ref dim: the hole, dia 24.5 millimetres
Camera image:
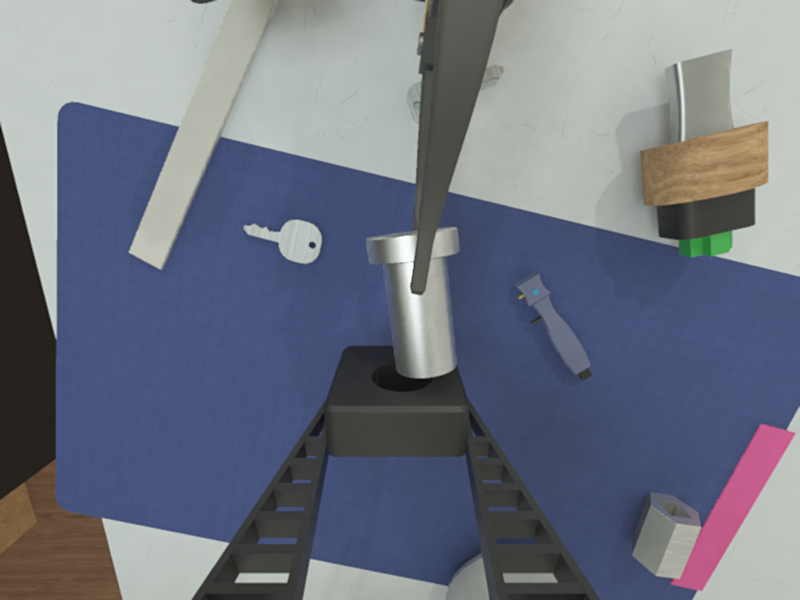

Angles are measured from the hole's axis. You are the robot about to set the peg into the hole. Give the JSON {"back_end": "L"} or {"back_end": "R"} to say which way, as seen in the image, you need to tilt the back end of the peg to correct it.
{"back_end": "R"}
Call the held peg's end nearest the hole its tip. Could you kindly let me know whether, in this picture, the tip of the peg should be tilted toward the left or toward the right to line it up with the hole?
The tip should be tilted toward the left.
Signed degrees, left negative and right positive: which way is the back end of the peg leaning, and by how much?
-7.3°
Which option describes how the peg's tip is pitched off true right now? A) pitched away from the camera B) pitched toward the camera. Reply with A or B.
B
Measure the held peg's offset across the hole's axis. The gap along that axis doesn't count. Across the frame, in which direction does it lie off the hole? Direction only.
right
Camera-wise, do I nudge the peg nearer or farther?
nearer
